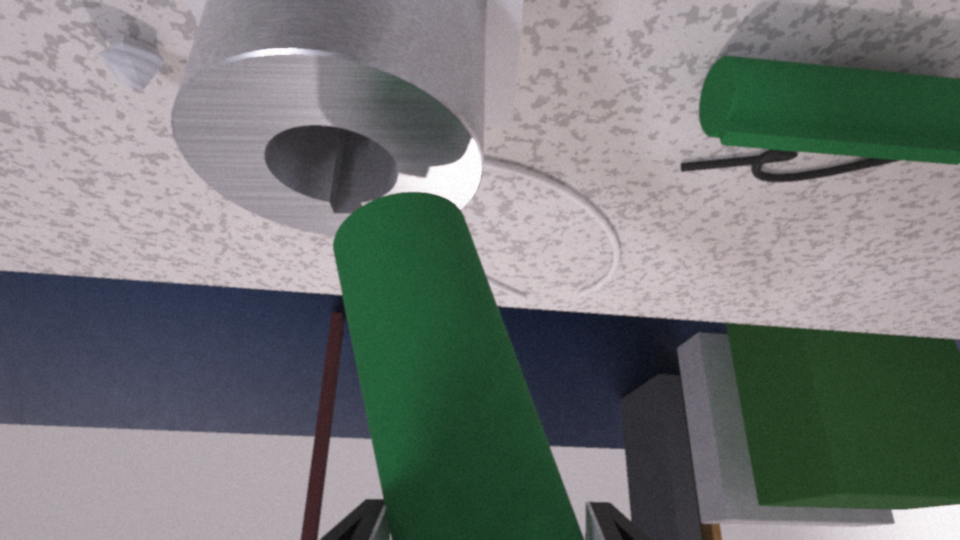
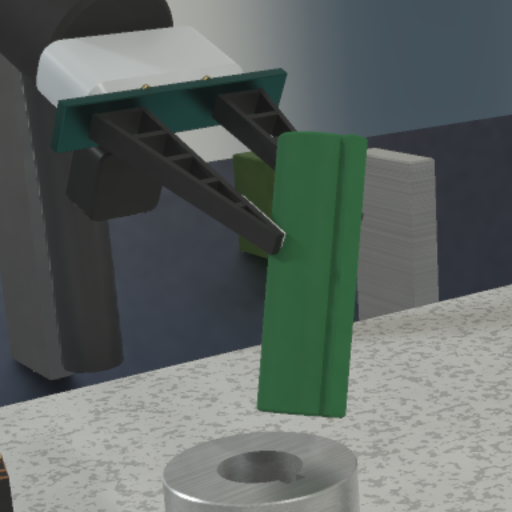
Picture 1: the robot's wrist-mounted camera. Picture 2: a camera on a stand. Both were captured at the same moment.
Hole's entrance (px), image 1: [332, 168]
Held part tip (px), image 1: [400, 235]
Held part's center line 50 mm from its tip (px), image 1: [449, 406]
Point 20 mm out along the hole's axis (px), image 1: [323, 231]
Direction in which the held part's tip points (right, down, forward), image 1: [-0.29, -0.79, 0.54]
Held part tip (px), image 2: [298, 413]
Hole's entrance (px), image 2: [259, 466]
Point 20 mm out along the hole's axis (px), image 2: [256, 421]
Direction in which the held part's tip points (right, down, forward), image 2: [-0.08, 1.00, 0.00]
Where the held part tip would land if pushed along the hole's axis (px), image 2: [301, 455]
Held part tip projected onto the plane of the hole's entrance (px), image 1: [405, 177]

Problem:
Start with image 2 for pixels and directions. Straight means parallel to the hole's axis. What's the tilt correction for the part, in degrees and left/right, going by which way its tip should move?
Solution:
8° right

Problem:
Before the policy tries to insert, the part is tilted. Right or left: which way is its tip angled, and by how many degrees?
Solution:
Left, 8 degrees

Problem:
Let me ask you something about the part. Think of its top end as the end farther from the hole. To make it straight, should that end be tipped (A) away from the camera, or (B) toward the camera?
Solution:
B

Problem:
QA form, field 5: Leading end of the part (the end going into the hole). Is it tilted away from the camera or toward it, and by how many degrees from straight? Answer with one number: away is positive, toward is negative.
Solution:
-18°

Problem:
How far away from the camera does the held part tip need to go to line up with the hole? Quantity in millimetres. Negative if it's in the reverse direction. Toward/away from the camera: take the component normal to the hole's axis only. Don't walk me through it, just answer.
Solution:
-9

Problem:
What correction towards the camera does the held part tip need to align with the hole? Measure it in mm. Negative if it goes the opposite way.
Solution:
+9

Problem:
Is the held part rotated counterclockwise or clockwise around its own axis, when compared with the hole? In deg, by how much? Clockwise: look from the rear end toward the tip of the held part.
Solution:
Counterclockwise, 1 degree
